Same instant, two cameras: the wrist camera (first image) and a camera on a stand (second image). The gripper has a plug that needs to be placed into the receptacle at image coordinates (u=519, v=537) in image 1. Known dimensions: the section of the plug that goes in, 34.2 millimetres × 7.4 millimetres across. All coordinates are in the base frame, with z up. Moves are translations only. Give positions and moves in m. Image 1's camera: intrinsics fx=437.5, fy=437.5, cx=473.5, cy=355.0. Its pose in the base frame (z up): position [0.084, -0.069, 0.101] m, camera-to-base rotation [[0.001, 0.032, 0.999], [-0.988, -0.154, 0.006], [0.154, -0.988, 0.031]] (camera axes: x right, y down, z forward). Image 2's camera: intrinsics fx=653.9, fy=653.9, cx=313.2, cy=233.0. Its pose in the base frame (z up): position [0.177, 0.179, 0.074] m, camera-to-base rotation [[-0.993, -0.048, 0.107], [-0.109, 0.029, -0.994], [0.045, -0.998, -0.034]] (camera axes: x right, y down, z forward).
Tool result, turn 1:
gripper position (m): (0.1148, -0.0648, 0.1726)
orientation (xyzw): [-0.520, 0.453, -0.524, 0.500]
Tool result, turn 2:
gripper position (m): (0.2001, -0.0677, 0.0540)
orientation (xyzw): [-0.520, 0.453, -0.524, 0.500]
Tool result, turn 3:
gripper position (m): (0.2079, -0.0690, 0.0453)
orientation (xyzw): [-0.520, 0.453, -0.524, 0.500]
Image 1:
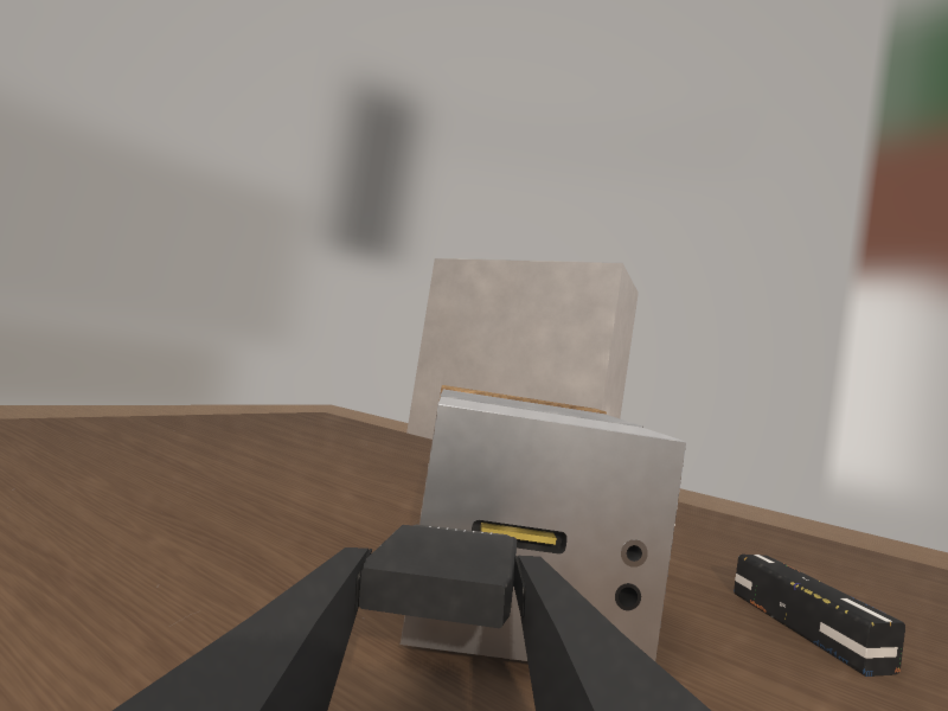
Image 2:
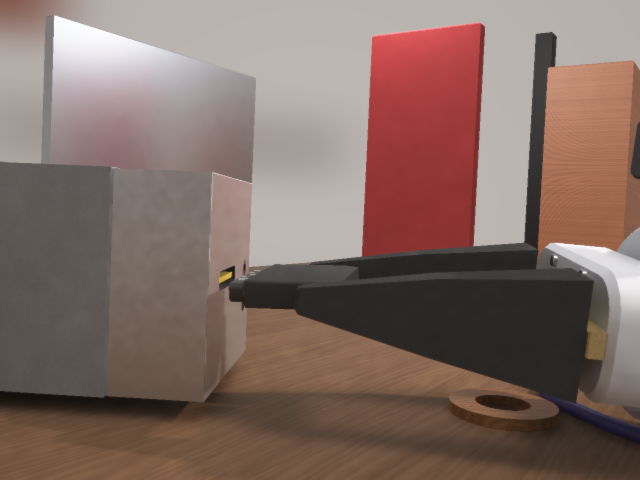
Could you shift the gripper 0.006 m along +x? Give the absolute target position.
(0.2139, -0.0690, 0.0453)
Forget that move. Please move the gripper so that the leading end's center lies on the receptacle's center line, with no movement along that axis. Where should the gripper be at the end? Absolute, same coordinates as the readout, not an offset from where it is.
(0.2089, -0.0906, 0.0452)
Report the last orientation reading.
[-0.520, 0.453, -0.524, 0.500]
